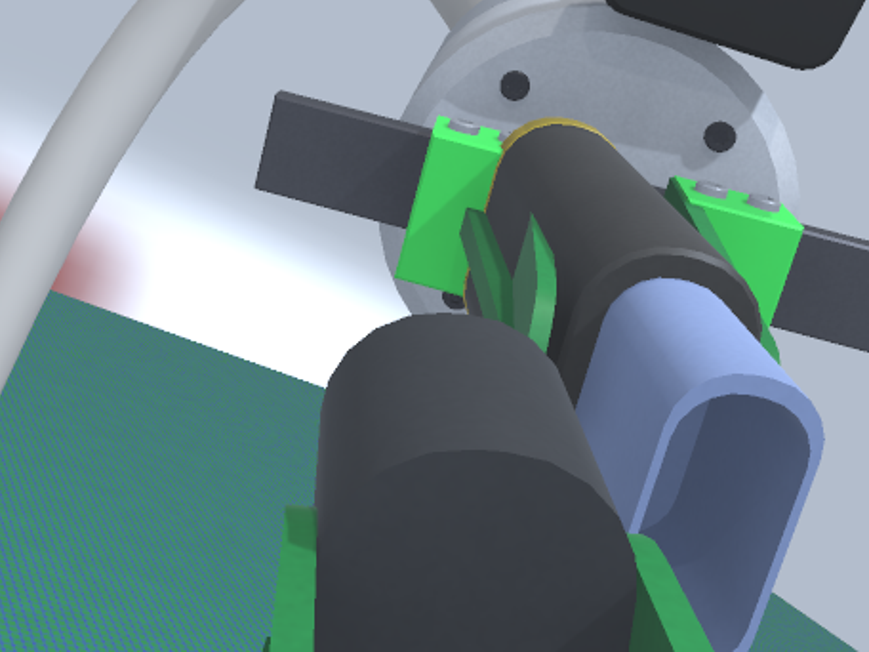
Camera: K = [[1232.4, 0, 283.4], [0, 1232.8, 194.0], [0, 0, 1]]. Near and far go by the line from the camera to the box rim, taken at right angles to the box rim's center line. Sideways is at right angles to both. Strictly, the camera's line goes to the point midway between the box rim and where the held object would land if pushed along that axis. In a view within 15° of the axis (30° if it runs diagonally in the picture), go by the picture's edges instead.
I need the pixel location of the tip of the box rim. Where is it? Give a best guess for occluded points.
[709, 536]

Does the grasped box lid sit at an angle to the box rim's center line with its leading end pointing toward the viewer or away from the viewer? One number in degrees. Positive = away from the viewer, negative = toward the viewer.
0

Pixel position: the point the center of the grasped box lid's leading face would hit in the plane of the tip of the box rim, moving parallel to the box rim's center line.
[425, 468]

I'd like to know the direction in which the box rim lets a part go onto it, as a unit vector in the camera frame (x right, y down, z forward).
[0.04, -0.25, 0.97]

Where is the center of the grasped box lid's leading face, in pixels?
[433, 526]

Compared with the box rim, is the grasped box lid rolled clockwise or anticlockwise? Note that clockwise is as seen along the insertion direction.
Anticlockwise

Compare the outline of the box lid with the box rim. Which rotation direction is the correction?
Clockwise

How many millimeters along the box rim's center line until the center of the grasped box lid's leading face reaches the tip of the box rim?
9.4 mm

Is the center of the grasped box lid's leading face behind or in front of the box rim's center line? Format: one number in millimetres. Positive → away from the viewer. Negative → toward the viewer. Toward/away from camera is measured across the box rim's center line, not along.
-14.0

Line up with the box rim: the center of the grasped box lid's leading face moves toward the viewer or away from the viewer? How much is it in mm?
14.0 mm away

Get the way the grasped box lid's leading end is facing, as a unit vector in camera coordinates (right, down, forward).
[0.05, -0.26, 0.96]

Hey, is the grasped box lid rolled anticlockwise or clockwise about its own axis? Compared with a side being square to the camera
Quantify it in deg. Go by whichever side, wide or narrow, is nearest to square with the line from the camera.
12° clockwise
